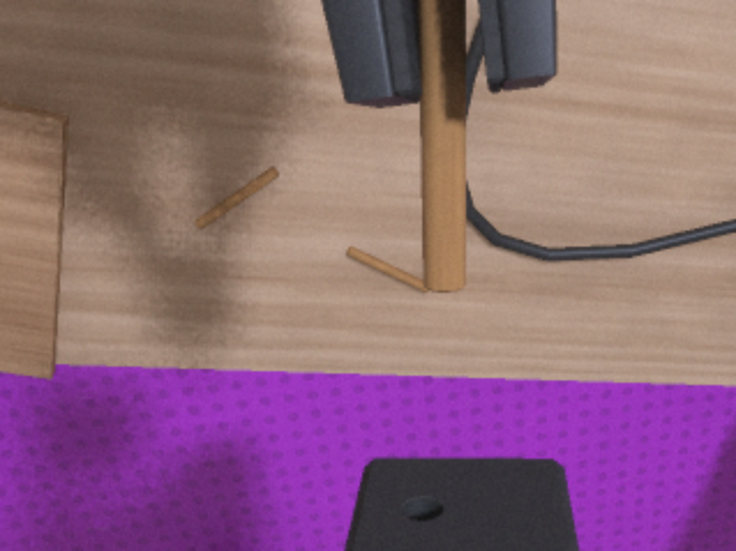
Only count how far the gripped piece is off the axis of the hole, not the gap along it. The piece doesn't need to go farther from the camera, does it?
No, it doesn't.
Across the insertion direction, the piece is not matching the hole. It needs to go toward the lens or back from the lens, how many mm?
Toward the lens, 2 mm.
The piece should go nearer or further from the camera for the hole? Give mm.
Nearer, 2 mm.
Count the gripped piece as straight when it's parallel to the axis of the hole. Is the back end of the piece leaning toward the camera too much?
No
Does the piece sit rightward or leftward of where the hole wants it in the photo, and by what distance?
Rightward, 3 mm
